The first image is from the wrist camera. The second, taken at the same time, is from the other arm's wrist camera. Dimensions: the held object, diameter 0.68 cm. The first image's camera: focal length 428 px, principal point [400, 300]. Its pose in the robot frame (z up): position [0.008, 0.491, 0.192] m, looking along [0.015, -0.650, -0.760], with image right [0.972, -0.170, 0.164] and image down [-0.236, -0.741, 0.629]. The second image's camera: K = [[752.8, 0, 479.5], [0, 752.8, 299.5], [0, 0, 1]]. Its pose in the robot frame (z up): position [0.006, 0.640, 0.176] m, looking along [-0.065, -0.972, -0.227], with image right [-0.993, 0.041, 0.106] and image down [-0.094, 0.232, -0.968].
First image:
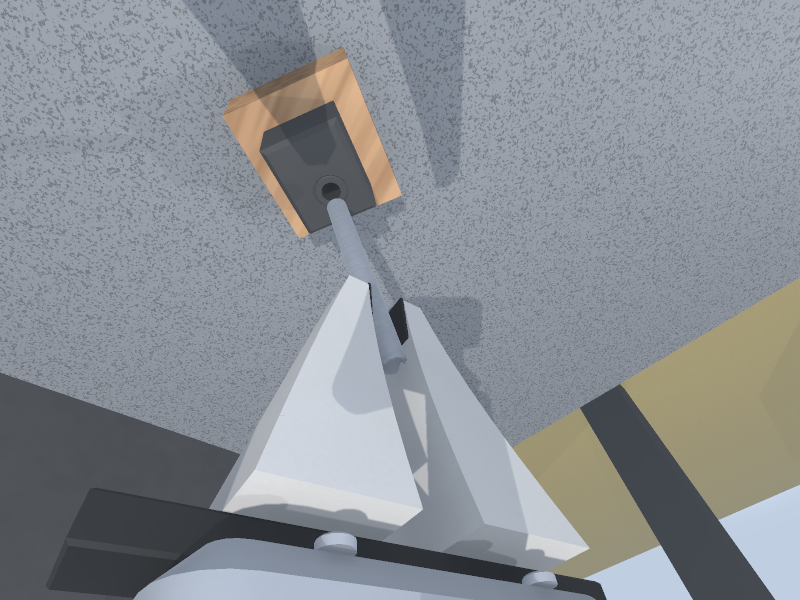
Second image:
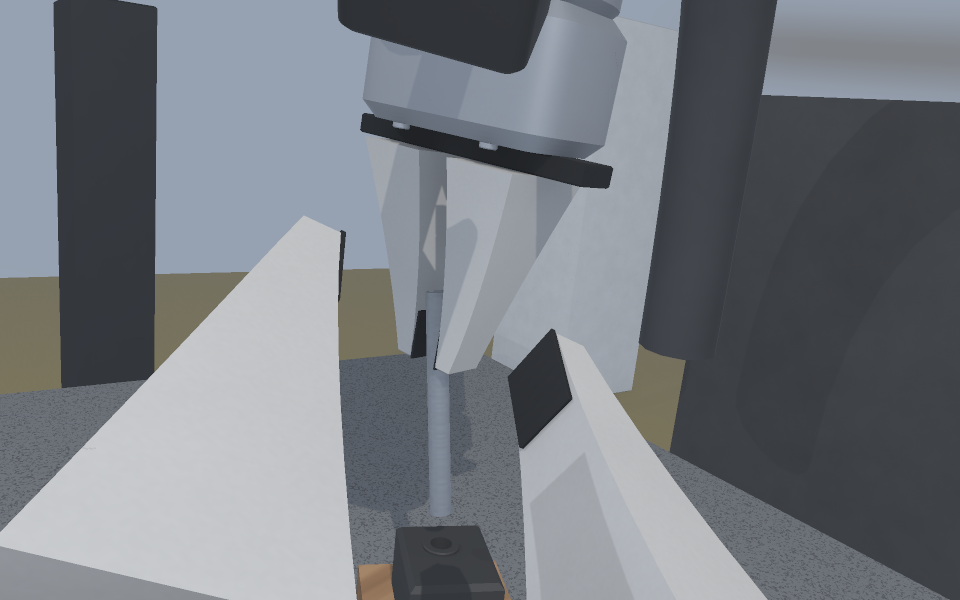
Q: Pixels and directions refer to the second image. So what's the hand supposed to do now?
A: Swing the held object's tail end 7° right and 6° to the near side, pivoting on its tip. Shift the held object 1 mm right and 1 mm to the near side. Then guide it straight in.
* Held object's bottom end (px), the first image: [336, 207]
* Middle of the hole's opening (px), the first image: [331, 191]
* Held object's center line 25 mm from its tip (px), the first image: [352, 249]
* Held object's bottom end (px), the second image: [440, 512]
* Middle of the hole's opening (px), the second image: [441, 543]
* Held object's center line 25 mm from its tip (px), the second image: [439, 436]
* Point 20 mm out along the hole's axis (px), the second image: [447, 486]
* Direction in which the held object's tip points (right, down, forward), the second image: [0.01, 0.99, 0.13]
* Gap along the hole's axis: 10 mm
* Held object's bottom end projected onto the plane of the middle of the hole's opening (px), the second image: [437, 540]
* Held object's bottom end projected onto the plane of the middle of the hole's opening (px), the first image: [335, 194]
